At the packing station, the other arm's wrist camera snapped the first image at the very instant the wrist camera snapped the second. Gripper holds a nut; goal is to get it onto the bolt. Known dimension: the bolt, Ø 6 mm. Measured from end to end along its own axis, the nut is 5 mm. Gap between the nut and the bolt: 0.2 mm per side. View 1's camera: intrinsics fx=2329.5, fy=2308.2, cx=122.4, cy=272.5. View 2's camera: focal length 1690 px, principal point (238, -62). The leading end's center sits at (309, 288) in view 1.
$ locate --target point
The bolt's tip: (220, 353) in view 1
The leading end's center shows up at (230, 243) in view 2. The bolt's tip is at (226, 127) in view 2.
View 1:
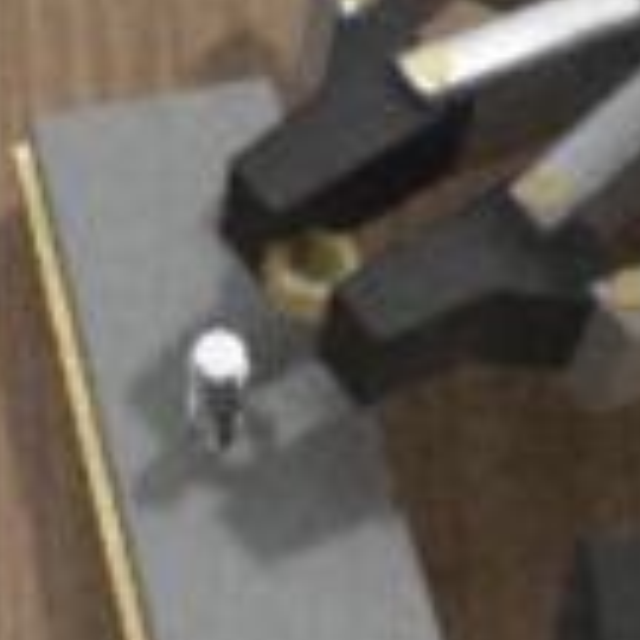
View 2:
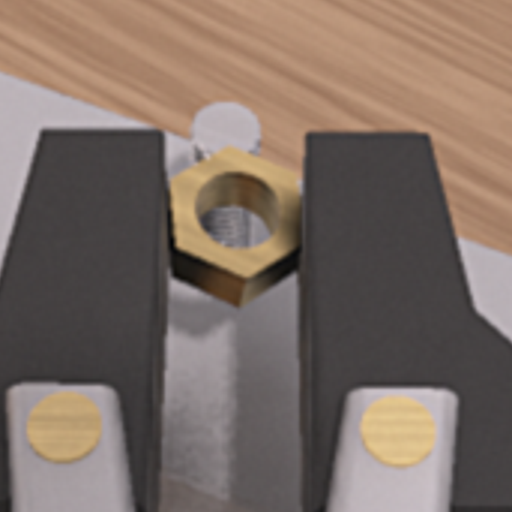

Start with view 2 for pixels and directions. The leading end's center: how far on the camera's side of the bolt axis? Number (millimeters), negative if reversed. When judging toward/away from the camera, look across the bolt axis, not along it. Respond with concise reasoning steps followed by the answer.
View 2: leading end at (230, 243), bolt at (226, 127)
View 1: leading end at (309, 288), bolt at (220, 353)
Let g be the gap along the axis, d the offset away from view 2's camera, and s the offset to the right in view 2
s ≈ 0.9 mm
In view 2 it looks -8.7 mm out along the axis: 0.63 g + 0.78 d = -8.7
In view 1 it looks 8.5 mm out along the axis: 0.48 g - 0.54 d + 0.69 s = 8.5
Solving: g = 2.0 mm, d = -12.8 mm
Answer: 12.8

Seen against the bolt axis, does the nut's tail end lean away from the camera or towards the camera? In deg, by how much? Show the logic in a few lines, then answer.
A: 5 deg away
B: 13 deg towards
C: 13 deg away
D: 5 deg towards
If it were straight, the nut would be seen about 35° from end-on
It's seen about 30° from end-on
Its tail end leans 35 - 30 = 5° towards the camera, so its leading end points away from the camera
Answer: D

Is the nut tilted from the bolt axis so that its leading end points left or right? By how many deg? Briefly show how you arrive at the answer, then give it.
Leading end at (230, 243)
10 mm back along its center line: (246, 174)
If it were straight, that would be at (235, 161)
The difference has a component of 11.3 px right
At about 13.98 px/mm, that's 11.3 / 13.98 = 0.8 mm
Its tail end leans asin(0.8 / 10) = 5° that way, so its leading end points left
Answer: left, 5 deg

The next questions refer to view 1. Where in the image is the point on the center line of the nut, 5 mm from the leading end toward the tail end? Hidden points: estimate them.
(314, 262)

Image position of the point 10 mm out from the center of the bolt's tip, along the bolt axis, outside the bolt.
(224, 311)

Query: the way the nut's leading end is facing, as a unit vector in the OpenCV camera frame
[-0.05, 0.60, 0.79]

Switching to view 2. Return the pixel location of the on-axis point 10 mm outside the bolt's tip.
(230, 46)

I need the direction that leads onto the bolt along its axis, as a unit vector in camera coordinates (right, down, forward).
[-0.04, 0.71, 0.70]

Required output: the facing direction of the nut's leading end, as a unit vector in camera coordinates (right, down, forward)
[-0.12, 0.63, 0.77]

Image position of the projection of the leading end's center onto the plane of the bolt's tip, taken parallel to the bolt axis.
(229, 259)

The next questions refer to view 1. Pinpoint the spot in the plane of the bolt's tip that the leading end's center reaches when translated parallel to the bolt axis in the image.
(308, 297)

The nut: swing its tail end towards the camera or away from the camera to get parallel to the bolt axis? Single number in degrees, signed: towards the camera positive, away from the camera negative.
7

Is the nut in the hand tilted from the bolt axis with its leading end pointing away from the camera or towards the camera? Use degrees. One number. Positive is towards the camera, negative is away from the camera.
7

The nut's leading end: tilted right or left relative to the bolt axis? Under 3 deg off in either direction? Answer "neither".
neither
